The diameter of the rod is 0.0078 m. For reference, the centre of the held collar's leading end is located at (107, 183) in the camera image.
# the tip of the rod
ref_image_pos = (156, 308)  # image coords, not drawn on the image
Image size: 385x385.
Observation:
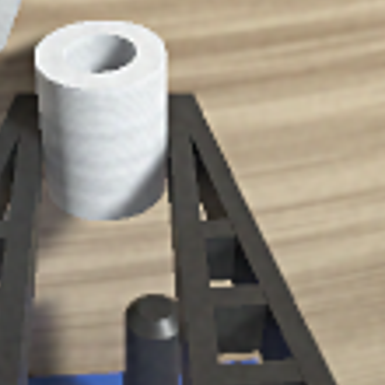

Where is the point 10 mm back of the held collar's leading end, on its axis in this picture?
(103, 120)
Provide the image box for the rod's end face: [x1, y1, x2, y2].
[138, 295, 173, 321]
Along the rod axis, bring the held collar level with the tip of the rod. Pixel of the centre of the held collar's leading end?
(107, 262)
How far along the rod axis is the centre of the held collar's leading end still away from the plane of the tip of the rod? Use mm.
15.1 mm
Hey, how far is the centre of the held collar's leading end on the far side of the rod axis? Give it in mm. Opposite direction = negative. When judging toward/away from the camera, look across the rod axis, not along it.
+8.0
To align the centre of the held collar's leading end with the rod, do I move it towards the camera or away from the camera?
Towards
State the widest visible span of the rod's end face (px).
35
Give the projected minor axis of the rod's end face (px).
26
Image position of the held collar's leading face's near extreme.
(104, 222)
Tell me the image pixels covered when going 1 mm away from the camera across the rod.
5.8
